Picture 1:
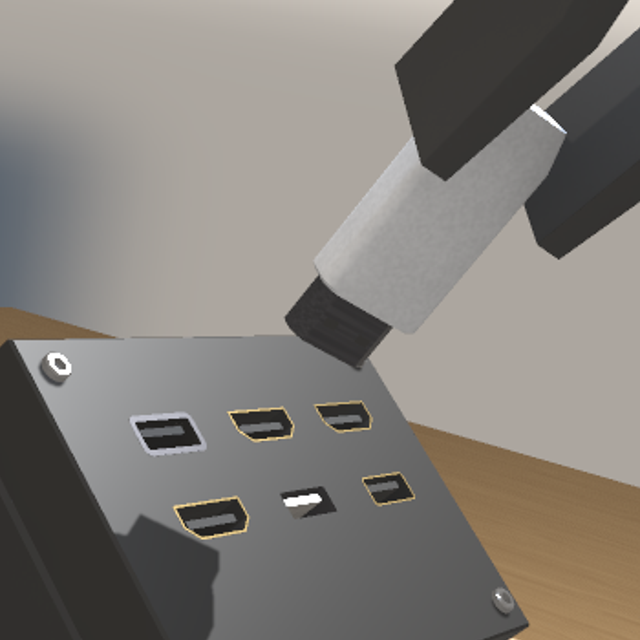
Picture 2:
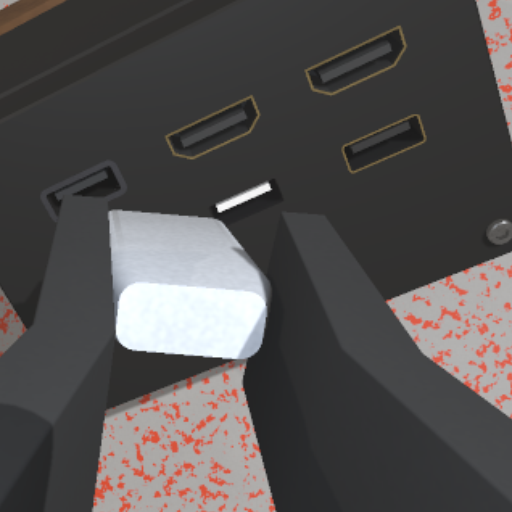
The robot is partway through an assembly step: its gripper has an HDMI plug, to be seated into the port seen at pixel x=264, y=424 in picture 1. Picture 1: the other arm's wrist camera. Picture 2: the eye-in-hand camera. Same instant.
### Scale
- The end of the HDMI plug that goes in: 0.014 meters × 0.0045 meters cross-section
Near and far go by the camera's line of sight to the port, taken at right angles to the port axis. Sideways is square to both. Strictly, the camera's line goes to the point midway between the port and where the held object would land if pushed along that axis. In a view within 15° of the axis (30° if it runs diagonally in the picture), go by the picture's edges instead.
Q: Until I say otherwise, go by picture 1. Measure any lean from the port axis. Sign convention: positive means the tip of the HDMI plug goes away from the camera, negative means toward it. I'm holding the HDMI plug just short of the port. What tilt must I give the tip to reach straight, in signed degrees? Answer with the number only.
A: 11
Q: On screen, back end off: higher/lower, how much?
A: Higher, 10°
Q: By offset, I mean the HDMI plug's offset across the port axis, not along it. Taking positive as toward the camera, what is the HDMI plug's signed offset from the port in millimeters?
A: +12.6 mm
